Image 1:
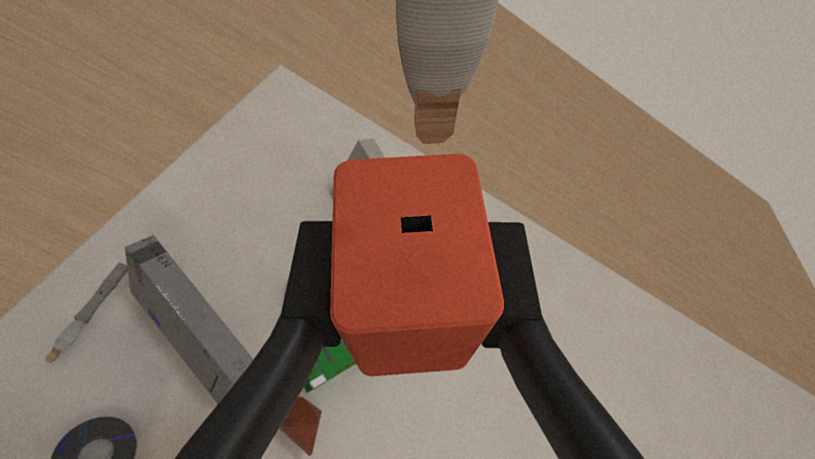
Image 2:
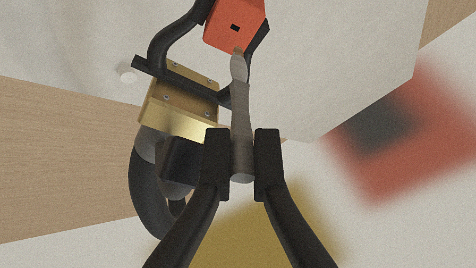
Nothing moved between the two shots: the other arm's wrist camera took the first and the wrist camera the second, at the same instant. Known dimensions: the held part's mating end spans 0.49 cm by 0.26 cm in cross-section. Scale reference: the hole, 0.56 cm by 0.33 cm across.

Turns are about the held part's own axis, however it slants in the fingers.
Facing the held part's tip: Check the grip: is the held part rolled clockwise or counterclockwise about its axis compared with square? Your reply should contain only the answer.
Counterclockwise
